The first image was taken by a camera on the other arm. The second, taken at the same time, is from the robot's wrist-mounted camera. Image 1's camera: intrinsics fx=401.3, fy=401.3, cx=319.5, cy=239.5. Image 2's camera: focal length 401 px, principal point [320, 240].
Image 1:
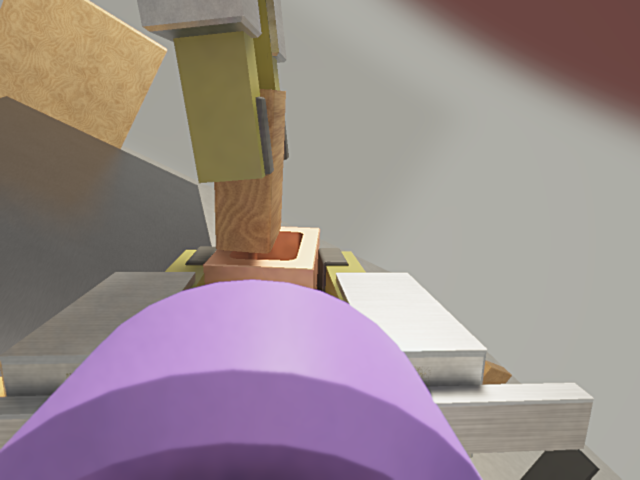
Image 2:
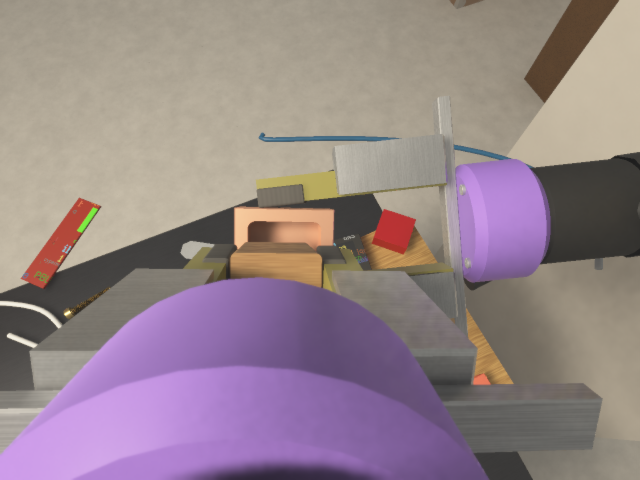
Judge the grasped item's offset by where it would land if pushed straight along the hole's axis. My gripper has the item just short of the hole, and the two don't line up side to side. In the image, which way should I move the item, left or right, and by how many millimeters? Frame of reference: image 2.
Right, 4.1 mm
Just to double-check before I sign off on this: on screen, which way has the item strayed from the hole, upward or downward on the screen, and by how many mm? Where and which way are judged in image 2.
Downward, 7.7 mm
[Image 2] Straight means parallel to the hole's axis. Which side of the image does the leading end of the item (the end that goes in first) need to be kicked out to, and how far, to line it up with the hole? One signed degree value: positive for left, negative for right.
-2°
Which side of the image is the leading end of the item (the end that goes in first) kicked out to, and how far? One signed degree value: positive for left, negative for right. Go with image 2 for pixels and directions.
2°
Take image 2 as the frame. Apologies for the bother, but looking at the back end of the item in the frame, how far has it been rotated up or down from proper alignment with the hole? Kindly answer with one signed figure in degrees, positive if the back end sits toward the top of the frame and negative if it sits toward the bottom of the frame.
+2°
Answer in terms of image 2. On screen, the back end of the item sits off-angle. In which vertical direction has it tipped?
Up
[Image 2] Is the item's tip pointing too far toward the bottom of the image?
Yes
